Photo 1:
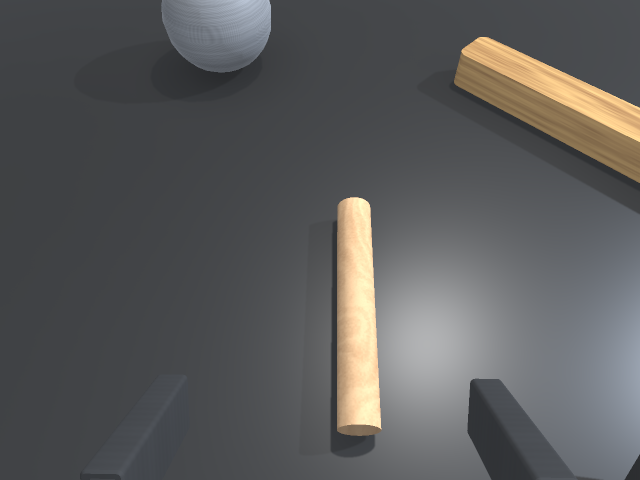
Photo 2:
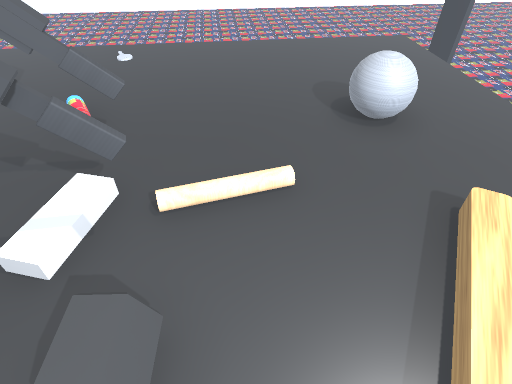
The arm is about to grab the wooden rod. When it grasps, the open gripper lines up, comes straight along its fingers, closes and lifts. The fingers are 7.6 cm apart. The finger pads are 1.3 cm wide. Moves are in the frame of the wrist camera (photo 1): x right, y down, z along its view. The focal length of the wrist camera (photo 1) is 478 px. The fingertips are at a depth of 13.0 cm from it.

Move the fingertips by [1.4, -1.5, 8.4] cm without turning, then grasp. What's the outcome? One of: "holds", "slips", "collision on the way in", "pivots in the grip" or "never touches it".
slips

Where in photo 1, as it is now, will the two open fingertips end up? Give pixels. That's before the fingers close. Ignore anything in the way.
[271, 305] and [441, 307]

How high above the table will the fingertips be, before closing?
2.1 cm

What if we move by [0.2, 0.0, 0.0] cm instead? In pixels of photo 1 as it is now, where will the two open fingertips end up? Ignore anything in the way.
[197, 402] and [477, 406]

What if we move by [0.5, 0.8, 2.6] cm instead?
[224, 399] and [457, 402]

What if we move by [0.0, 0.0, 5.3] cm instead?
[226, 355] and [425, 358]
